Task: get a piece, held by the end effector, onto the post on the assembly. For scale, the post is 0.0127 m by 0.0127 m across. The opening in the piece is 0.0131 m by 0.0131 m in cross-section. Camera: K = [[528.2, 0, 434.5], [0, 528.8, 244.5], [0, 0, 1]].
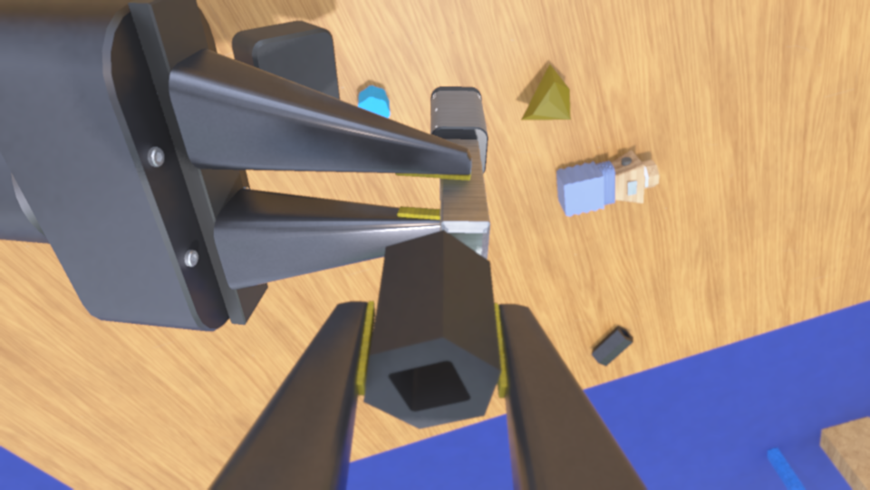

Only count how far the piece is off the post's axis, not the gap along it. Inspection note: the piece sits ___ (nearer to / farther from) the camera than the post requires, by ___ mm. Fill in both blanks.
Farther from, 1.3 mm

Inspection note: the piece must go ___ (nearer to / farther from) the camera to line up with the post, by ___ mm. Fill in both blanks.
Nearer to, 1.3 mm

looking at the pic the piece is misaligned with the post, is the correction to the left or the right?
to the right

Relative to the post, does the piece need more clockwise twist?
Yes.

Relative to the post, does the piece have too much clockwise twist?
No.

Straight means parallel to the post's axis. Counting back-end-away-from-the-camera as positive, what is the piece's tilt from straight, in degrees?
1.6 degrees

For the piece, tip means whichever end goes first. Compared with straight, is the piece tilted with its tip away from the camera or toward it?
It's tilted with its tip toward the camera.

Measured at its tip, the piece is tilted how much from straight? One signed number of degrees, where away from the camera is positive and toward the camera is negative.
-1.6°
